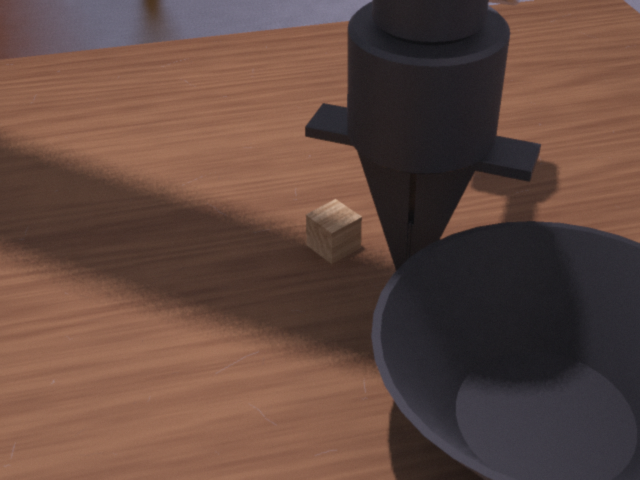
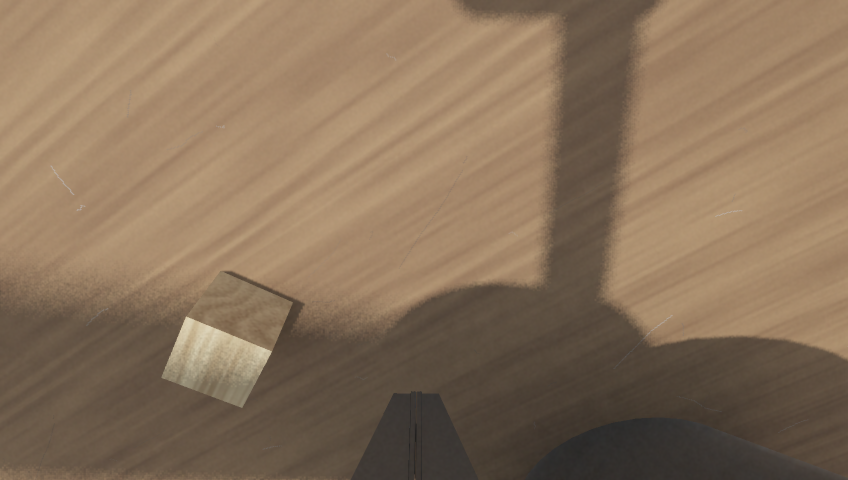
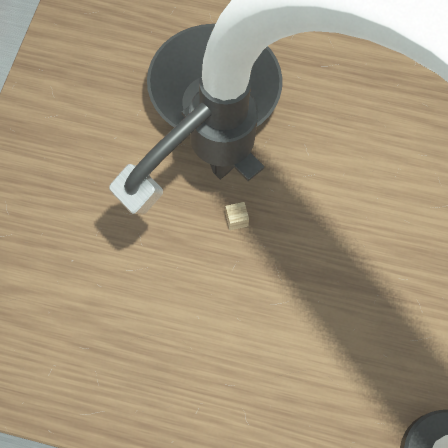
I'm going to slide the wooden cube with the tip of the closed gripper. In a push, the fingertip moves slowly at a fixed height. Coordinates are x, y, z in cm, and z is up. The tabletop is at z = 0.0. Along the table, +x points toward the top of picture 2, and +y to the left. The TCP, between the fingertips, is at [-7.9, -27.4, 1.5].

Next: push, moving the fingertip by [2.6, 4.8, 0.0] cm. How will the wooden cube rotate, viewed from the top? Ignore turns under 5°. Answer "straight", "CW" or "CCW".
CCW
